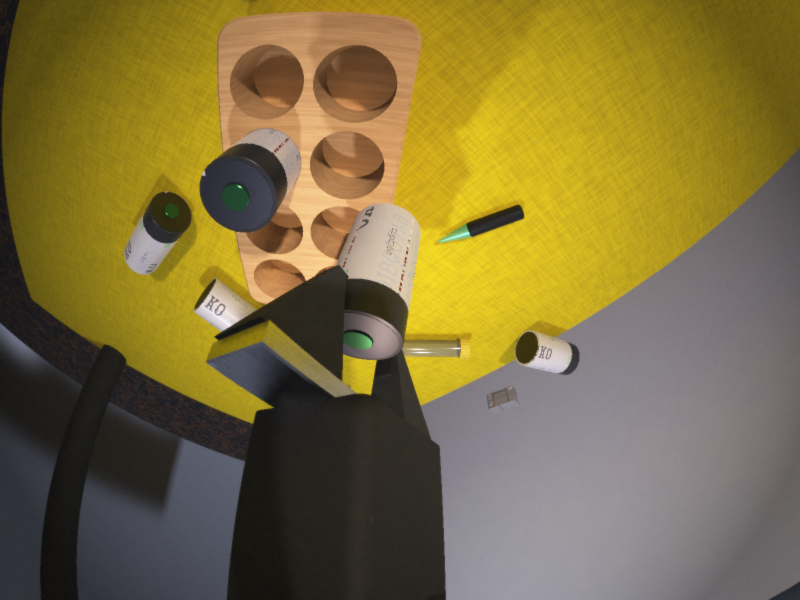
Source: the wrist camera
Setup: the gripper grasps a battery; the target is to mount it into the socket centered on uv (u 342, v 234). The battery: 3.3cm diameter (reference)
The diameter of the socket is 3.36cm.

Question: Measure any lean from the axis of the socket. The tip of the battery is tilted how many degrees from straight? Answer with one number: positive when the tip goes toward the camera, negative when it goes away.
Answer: +6°
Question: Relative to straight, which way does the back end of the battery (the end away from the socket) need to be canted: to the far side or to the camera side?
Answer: Camera side
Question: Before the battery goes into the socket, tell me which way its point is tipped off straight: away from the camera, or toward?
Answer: Toward
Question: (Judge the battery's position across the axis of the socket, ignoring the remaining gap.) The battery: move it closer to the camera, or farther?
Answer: Farther
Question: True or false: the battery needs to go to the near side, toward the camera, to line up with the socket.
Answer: False
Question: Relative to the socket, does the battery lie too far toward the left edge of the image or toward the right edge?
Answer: It lies too far toward the right edge.
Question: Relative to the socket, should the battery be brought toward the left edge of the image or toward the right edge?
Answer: It should be brought toward the left edge.
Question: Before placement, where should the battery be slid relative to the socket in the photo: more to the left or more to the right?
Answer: It should be slid more to the left.
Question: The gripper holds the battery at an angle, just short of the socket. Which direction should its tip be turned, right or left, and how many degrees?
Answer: Left, 7 degrees
